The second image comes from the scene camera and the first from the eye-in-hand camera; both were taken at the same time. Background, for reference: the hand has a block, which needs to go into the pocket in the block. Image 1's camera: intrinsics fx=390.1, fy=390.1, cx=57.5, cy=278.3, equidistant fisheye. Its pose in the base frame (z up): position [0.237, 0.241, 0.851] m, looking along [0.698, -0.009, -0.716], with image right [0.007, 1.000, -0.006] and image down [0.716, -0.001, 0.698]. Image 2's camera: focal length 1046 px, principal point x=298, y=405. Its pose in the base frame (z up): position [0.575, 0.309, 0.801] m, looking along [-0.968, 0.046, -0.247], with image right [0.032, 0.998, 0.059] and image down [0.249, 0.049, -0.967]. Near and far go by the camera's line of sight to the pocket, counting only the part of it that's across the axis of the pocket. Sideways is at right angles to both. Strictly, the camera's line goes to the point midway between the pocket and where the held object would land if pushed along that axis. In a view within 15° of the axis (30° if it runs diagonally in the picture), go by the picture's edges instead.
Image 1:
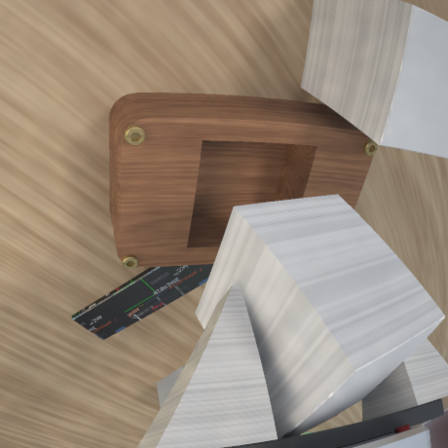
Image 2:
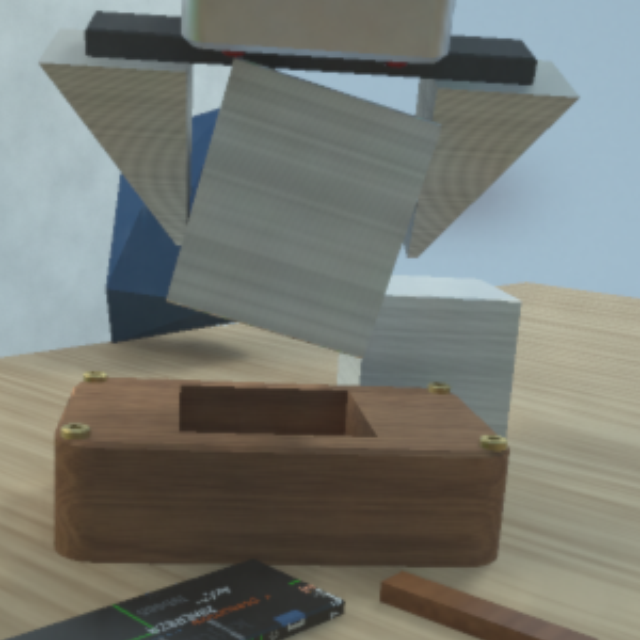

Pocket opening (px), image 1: x=251, y=198
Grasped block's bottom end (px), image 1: x=267, y=254
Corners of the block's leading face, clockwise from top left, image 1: x=232, y=205, x=337, y=193, x=289, y=287, x=194, y=312
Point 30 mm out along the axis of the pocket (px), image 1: x=283, y=248
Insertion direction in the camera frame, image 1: [0.01, -0.70, 0.72]
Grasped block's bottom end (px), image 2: x=264, y=309
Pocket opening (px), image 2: x=271, y=409
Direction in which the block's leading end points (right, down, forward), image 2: [-0.30, 0.91, 0.27]
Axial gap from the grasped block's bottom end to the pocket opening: 27.0 mm
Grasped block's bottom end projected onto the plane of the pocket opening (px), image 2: x=259, y=413
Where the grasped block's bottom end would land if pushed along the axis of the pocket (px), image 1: x=241, y=208
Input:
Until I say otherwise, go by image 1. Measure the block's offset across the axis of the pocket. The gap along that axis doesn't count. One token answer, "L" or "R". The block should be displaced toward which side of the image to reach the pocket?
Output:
R
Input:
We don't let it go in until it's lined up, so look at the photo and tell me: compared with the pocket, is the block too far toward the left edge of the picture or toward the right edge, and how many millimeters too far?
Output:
Toward the left edge, 5.8 mm
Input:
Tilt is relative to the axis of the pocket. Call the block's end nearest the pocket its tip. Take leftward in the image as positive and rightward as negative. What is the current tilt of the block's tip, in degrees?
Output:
8°
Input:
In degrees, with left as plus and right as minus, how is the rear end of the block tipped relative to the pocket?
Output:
-8°
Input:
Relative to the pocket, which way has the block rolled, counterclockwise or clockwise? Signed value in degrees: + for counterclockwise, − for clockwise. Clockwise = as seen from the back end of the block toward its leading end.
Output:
-4
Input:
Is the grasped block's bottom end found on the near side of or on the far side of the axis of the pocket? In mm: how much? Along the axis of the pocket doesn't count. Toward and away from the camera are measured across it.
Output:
Far side, 1.5 mm
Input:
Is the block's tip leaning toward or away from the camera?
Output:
It's leaning toward the camera.
